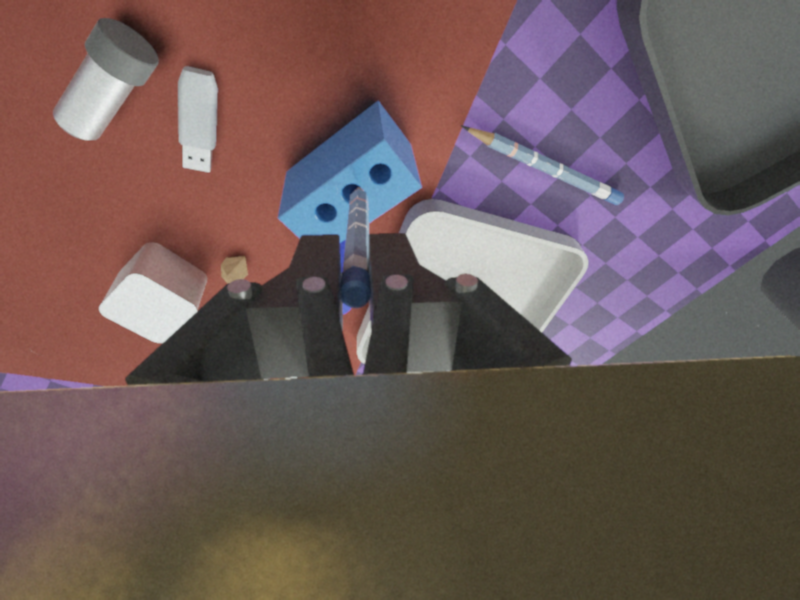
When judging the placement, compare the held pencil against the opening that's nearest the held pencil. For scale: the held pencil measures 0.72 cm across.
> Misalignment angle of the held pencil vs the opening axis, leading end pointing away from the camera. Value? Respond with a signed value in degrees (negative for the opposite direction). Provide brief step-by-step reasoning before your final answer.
If it were straight, the held pencil would be seen about 28° from end-on
It's seen about 14° from end-on
Its back end leans 28 - 14 = 14° towards the camera, so its leading end points away from the camera
Answer: 14

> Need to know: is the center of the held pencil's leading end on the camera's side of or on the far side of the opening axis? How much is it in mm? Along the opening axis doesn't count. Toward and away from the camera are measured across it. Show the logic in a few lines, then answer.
Leading end at (359, 187), opening at (352, 194)
Gap along the axis ≈ 1.5 mm
Pushed straight in, it lands at (359, 185)
Its miss has a component of 8.6 px towards the camera
Scale that way ≈ 2.16 px/mm
Offset = 8.6 / 2.16 = 4.0 mm
Answer: Camera's side, 4.0 mm

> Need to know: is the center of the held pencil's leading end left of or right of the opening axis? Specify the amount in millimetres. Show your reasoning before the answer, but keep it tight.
Leading end at (359, 187), opening at (352, 194)
Gap along the axis ≈ 1.5 mm
Pushed straight in, it lands at (359, 185)
Its miss has a component of 7.6 px right
Scale that way ≈ 2.4 px/mm
Offset = 7.6 / 2.4 = 3.2 mm
Answer: Right, 3.2 mm

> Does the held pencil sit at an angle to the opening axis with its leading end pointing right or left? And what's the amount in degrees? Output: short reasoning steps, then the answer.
Leading end at (359, 187)
50 mm back along its center line: (358, 225)
If it were straight, that would be at (363, 258)
The difference has a component of 4.2 px left
At about 3.05 px/mm, that's 4.2 / 3.05 = 1.4 mm
Its back end leans asin(1.4 / 50) = 2° that way, so its leading end points right
Answer: Right, 2°
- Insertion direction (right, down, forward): [-0.09, -0.65, 0.75]
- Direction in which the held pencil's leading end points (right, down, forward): [-0.07, -0.45, 0.89]
